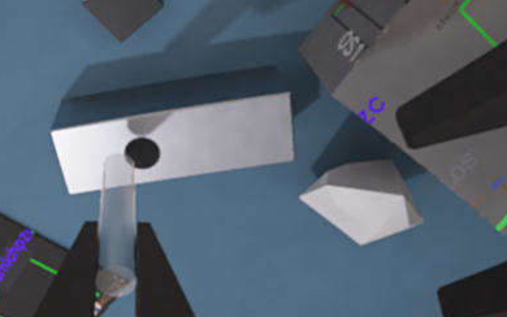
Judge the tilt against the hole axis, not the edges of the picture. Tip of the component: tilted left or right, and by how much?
Left by 3°
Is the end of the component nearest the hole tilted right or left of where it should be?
left
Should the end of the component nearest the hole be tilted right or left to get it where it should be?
right
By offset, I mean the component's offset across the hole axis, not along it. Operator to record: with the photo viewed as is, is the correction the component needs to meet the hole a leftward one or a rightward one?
Rightward
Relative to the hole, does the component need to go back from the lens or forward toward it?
Back from the lens, 3.2 mm.
